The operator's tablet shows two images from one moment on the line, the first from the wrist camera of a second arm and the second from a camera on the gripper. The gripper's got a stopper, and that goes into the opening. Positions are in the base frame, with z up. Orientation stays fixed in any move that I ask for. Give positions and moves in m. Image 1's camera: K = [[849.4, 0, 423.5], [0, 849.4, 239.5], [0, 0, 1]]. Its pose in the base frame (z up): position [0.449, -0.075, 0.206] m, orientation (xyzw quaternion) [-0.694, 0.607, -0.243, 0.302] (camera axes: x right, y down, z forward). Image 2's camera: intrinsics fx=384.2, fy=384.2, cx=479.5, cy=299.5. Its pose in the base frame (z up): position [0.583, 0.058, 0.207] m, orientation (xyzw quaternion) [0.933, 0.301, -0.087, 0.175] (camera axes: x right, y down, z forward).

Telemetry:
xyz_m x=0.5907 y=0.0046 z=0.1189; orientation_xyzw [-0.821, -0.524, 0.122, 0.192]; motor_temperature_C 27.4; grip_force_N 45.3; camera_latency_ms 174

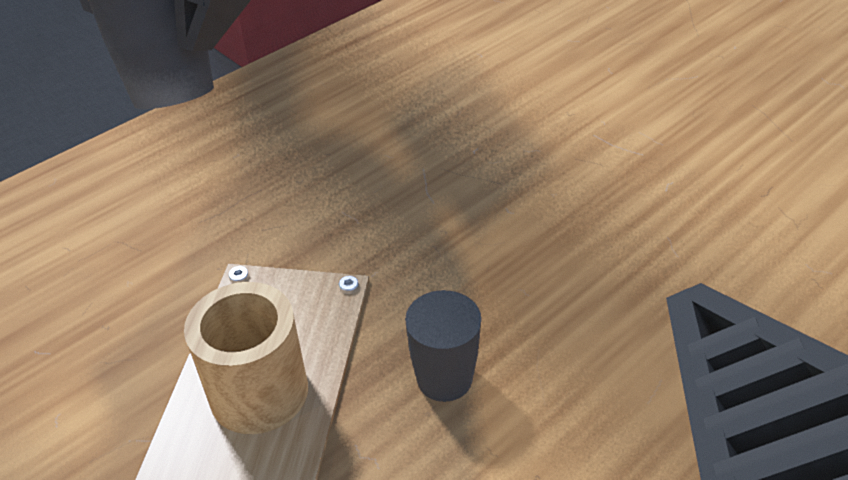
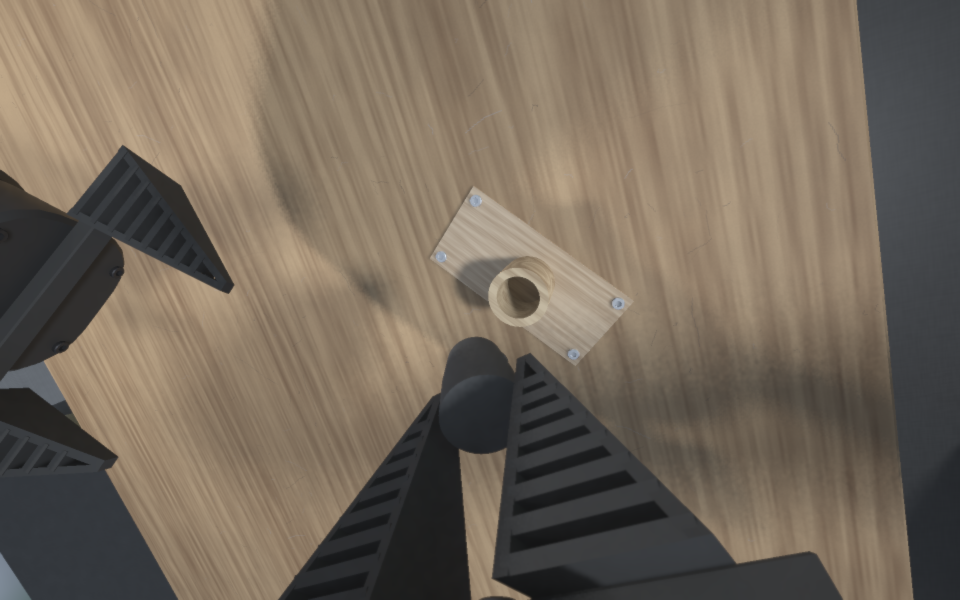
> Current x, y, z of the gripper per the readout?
x=0.5907 y=0.0046 z=0.1189
